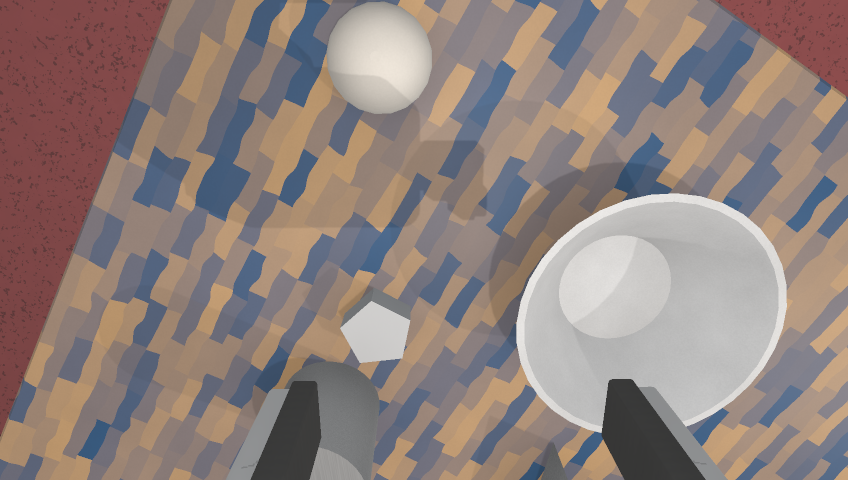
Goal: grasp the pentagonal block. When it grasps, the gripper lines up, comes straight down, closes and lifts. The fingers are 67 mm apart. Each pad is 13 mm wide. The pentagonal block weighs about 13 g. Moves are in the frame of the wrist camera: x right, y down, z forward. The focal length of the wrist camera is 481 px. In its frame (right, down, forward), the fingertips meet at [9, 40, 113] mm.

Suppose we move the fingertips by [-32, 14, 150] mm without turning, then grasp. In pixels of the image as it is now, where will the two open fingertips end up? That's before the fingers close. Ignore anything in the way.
[321, 337] and [443, 337]

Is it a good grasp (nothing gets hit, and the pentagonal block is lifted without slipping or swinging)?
Yes.
